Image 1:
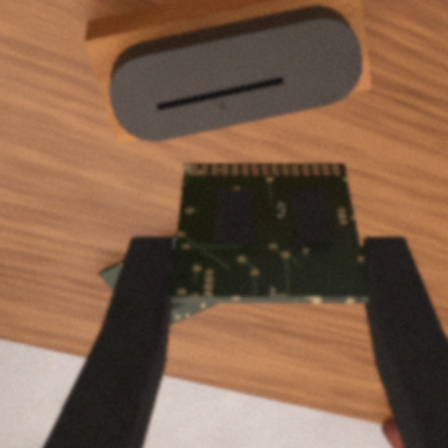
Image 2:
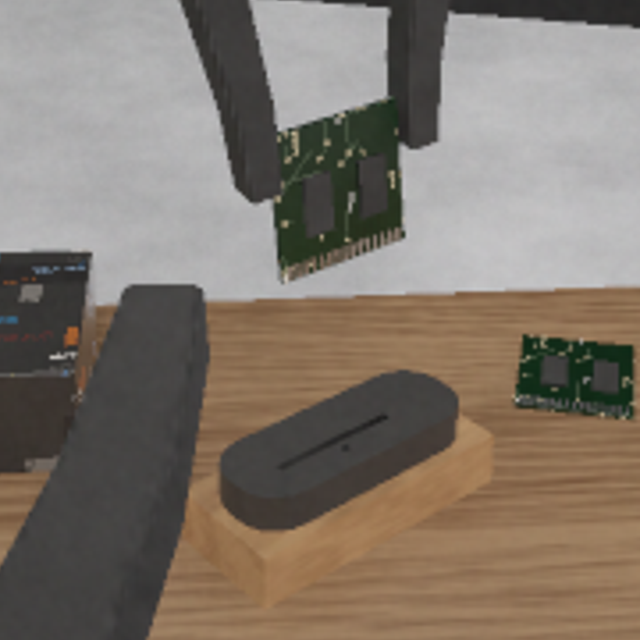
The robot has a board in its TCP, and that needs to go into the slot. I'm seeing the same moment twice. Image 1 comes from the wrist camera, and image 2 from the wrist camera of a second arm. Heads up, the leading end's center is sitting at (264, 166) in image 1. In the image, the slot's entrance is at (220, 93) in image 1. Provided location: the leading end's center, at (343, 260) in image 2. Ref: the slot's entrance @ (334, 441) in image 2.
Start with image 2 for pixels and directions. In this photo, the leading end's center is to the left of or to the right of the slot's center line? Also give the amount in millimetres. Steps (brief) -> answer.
Leading end at (343, 260), slot at (334, 441)
Gap along the axis ≈ 42.2 mm
Pushed straight in, it lands at (340, 420)
Its miss has a component of 6.0 px right
Scale that way ≈ 4.27 px/mm
Offset = 6.0 / 4.27 = 1.4 mm
Answer: right, 1.4 mm
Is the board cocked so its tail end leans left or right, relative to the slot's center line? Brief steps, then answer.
Leading end at (343, 260)
30 mm back along its center line: (334, 142)
If it were straight, that would be at (346, 138)
The difference has a component of 11.3 px left
At about 4.54 px/mm, that's 11.3 / 4.54 = 2.5 mm
Its tail end leans asin(2.5 / 30) = 5° that way, so its leading end points right
Answer: left
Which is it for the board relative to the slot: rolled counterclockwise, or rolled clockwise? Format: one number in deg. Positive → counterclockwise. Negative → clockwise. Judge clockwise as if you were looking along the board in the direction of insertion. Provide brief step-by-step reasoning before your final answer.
Across its leading end, its midline runs from (281, 283) to (403, 238)
Matched to the slot, that would run from (288, 288) to (395, 233)
So it's rolled about 10° clockwise
Answer: -10
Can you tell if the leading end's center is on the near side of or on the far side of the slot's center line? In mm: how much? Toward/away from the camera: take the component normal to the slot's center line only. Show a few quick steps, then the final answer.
Image 2: leading end at (343, 260), slot at (334, 441)
Image 1: leading end at (264, 166), slot at (220, 93)
Let g be the gap along the axis, d the offset away from image 2's camera, and s the offset to the right in image 2
s ≈ 1.4 mm
In image 2 it looks 39.6 mm out along the axis: 0.83 g + 0.56 d = 39.6
In image 1 it looks 15.8 mm out along the axis: 0.49 g - 0.69 d + 0.53 s = 15.8
Solving: g = 42.2 mm, d = 8.2 mm
Answer: far side, 8.2 mm
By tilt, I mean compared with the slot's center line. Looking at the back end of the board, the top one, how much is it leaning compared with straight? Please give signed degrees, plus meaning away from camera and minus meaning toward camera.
-4°
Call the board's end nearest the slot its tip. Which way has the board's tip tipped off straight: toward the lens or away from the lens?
Away from the lens, by 4°.
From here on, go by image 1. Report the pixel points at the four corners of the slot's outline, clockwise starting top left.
(156, 103), (283, 76), (284, 83), (158, 111)
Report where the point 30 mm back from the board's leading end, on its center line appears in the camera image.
(268, 271)
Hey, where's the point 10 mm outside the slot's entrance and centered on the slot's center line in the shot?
(223, 114)
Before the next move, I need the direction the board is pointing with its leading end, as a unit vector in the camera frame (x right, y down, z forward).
[0.00, -0.52, 0.86]
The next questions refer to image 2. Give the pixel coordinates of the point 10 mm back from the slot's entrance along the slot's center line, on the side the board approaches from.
(335, 403)
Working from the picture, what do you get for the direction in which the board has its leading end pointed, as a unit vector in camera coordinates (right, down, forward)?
[0.05, 0.92, 0.39]
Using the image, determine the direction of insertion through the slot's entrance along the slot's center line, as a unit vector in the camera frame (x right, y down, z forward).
[-0.03, 0.95, 0.31]
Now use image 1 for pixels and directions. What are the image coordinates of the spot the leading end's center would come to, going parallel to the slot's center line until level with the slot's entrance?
(242, 69)
